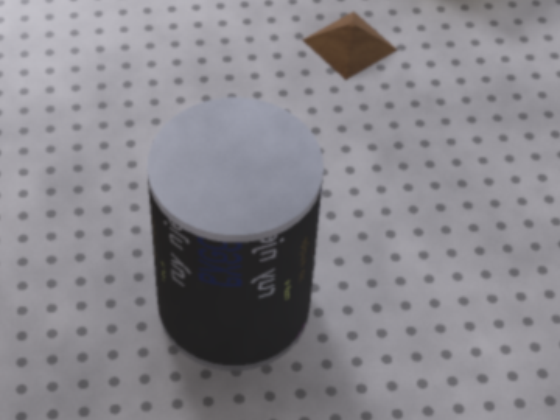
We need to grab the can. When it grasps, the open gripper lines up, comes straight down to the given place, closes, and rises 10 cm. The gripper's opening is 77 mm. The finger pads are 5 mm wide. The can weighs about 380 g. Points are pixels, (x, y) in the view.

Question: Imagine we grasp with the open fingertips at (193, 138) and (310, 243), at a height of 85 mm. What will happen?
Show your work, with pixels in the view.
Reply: Way in: clear.
The fingers overlap it by 25 mm from their tips.
Width at the pads: 72 mm
Once gripped, the pads press on it about 10° from head-on.
Weight: about 380 g
Center of mass: (234, 239), 9 mm horizontally from the middle of where it's gripped
The pads can hold that.
Answer: It's held firmly, and lifts cleanly.
